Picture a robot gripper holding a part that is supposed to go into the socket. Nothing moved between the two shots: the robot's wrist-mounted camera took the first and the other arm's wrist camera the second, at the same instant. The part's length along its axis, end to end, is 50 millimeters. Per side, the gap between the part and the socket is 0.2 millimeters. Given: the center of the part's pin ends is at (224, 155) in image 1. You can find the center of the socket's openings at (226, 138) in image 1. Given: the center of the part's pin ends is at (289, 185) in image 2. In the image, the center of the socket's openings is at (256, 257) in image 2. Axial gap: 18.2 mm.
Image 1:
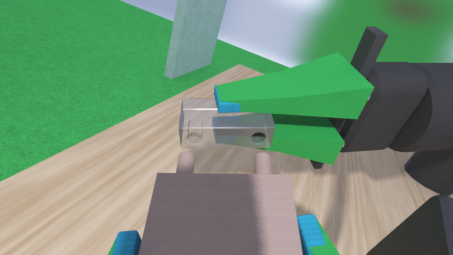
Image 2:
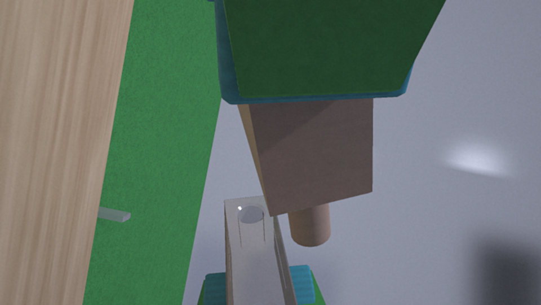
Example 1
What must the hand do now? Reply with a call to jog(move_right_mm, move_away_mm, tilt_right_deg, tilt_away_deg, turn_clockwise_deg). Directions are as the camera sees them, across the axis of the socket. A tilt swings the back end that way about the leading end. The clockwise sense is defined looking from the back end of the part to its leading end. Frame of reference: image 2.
jog(-7.9, -3.0, 7, -3, 3)
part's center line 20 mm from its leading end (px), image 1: (223, 201)
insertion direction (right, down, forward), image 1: [-0.05, -0.67, 0.74]
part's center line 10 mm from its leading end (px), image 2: (283, 143)
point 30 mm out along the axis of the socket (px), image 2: (247, 145)
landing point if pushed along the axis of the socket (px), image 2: (289, 245)
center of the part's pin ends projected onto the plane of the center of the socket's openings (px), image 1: (223, 126)
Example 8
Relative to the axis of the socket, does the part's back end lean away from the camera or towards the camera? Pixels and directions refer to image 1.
away
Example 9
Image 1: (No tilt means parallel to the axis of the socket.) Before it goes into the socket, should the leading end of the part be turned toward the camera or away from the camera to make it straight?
away
